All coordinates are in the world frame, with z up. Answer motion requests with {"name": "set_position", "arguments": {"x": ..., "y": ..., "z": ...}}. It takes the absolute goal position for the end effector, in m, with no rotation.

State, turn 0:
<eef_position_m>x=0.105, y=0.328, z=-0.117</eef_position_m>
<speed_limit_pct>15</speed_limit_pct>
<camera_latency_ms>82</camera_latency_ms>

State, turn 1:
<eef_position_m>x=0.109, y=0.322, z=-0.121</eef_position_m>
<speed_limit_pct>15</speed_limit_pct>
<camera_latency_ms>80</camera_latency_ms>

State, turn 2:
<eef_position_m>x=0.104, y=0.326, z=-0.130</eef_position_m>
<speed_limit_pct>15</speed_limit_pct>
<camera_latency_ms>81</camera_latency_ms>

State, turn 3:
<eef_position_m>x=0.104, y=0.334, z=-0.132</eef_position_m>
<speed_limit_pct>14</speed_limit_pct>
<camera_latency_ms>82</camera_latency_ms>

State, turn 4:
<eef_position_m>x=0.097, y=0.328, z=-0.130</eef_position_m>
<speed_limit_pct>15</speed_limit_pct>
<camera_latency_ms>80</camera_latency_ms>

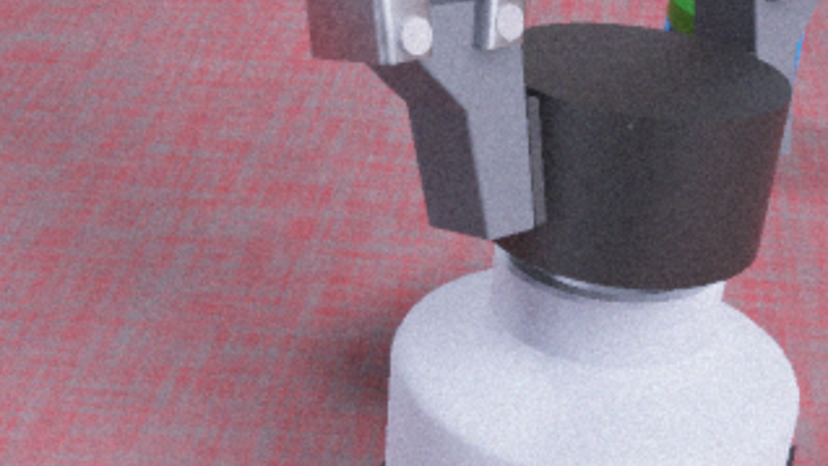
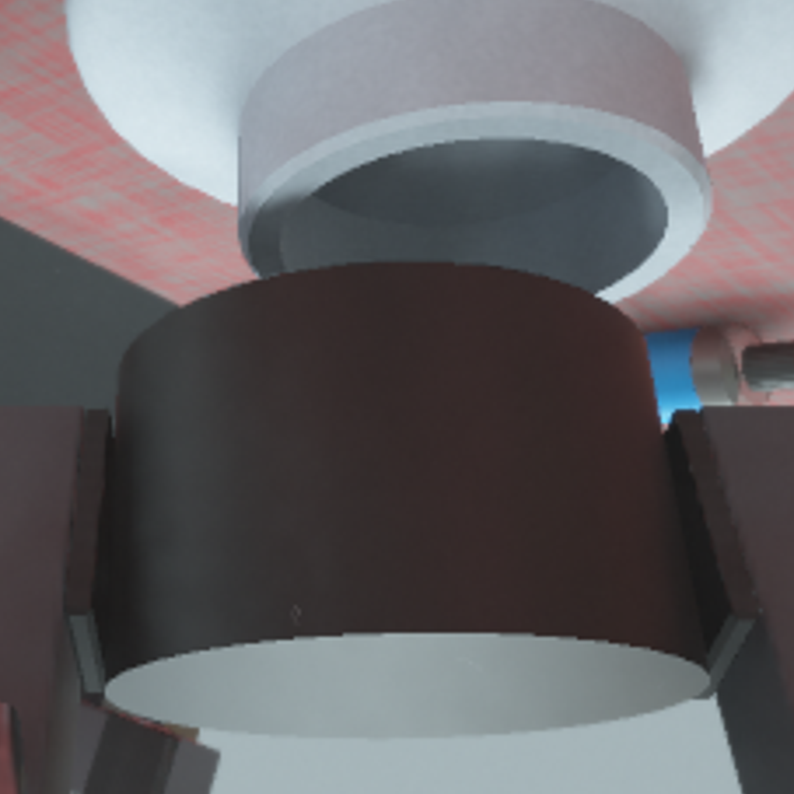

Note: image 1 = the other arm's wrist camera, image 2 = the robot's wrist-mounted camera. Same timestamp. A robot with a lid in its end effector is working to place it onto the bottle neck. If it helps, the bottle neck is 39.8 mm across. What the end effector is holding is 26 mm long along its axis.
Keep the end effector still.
{"name": "set_position", "arguments": {"x": 0.097, "y": 0.328, "z": -0.130}}
